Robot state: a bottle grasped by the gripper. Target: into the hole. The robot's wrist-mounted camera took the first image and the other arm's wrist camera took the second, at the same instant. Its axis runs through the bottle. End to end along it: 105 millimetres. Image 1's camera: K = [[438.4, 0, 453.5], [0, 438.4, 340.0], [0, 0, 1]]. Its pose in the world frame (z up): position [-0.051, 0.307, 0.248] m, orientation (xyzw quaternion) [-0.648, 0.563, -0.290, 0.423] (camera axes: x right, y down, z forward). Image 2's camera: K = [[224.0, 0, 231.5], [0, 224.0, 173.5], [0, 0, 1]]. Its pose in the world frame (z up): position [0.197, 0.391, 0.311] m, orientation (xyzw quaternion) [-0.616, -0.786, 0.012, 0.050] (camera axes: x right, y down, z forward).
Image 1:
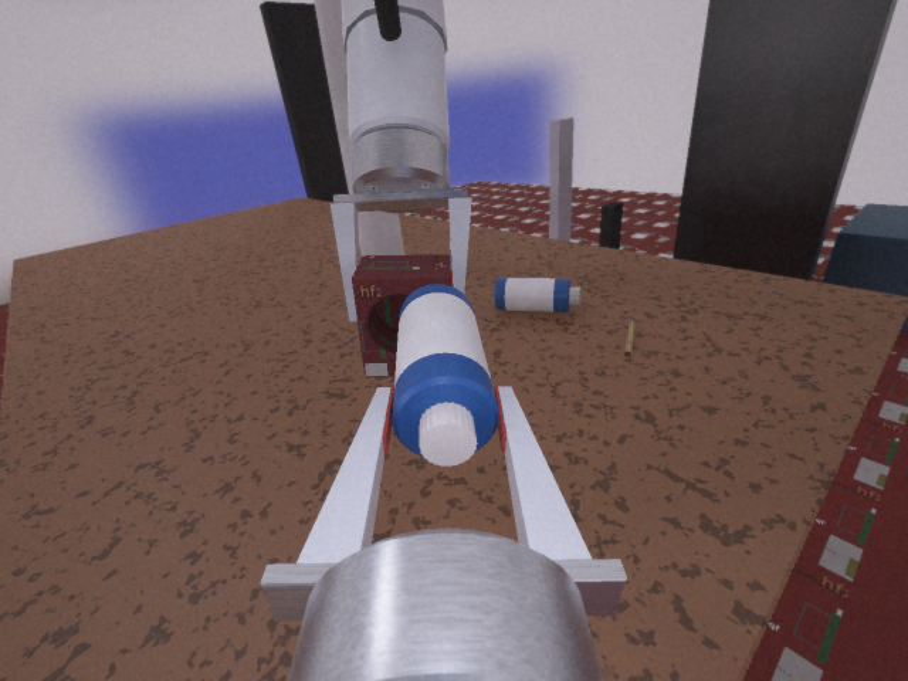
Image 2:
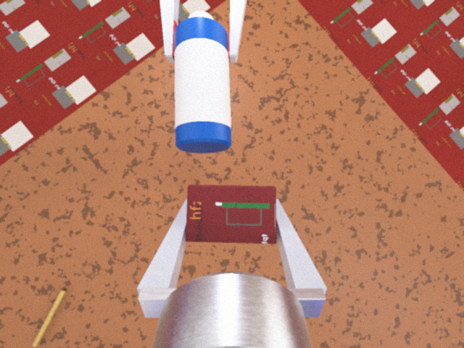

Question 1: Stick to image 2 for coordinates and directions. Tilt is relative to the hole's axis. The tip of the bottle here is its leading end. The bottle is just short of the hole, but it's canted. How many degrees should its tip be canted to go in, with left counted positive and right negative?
+3°

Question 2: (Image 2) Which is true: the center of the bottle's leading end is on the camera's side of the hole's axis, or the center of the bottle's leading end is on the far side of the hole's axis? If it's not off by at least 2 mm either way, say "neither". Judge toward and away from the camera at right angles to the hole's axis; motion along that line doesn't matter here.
camera's side

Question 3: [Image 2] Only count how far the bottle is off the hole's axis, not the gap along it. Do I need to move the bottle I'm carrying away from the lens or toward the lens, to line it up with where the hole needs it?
I need to move it away from the lens.

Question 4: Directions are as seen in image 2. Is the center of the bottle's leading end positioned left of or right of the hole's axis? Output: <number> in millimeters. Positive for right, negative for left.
-26

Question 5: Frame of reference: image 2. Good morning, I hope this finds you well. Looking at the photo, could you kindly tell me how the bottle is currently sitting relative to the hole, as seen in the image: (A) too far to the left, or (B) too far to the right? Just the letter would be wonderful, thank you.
A

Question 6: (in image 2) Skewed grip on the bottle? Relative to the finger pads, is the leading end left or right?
right
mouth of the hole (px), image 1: (401, 327)
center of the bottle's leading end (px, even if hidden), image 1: (436, 317)
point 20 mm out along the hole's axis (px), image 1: (398, 343)
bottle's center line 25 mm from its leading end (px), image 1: (438, 338)
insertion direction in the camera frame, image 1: [-0.02, -0.50, 0.86]
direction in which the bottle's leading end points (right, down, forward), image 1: [-0.07, -0.50, 0.87]
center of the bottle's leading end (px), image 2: (203, 148)
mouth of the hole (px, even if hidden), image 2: (235, 188)
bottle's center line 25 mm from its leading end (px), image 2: (203, 116)
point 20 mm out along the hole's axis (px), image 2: (235, 164)
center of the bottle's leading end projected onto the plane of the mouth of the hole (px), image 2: (202, 185)
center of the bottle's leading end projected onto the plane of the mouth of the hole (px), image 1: (437, 296)

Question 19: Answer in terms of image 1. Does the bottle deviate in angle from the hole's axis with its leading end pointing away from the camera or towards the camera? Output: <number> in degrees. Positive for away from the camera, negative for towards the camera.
+1

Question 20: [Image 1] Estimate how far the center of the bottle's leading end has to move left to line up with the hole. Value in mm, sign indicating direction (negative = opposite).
+21
